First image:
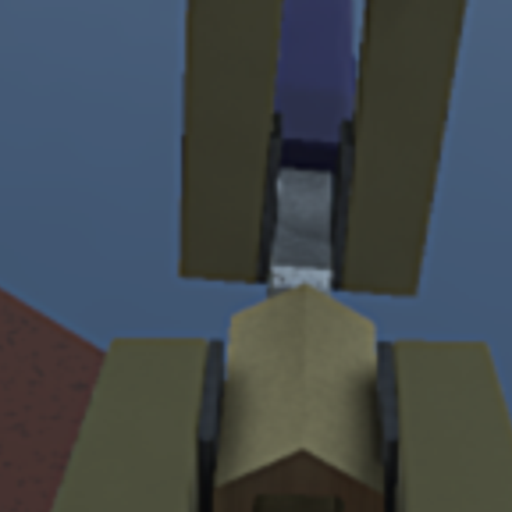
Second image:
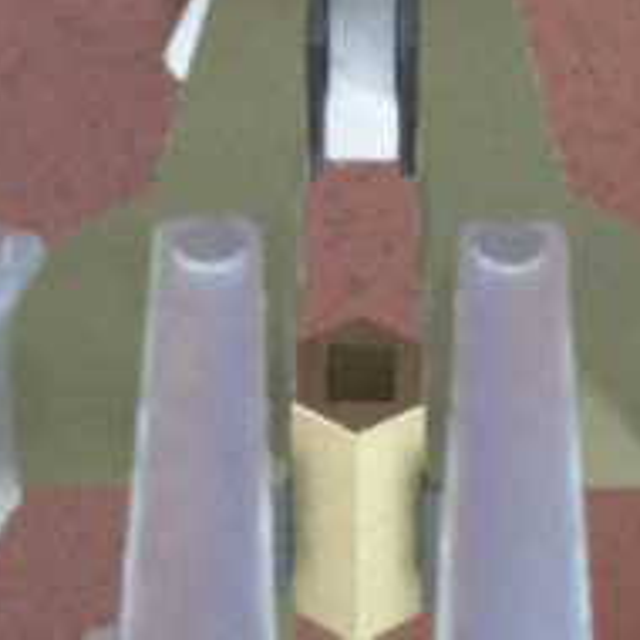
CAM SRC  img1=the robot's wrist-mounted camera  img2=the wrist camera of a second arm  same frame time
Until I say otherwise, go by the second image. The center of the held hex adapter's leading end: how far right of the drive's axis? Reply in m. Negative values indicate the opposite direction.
0.0001
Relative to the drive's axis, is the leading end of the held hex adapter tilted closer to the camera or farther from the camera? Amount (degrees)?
0°
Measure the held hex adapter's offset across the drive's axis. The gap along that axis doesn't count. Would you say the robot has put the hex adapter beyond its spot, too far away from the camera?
No
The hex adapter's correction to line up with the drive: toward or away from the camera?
Away
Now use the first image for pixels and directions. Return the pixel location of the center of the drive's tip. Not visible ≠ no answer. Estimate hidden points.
(298, 302)
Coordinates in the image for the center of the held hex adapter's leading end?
(300, 355)
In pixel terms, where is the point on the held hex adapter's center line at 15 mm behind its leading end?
(298, 443)
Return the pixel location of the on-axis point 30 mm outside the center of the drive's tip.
(291, 460)
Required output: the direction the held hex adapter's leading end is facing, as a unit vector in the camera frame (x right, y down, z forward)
[-0.04, -0.29, 0.96]
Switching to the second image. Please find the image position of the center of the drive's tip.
(361, 147)
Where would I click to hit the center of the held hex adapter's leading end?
(359, 373)
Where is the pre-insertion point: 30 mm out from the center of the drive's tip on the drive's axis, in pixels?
(358, 386)
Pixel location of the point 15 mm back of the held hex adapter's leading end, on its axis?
(359, 486)
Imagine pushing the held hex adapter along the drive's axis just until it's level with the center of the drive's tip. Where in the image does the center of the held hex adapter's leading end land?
(361, 191)
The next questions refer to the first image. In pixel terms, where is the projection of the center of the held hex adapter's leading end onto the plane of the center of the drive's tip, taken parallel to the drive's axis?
(304, 251)
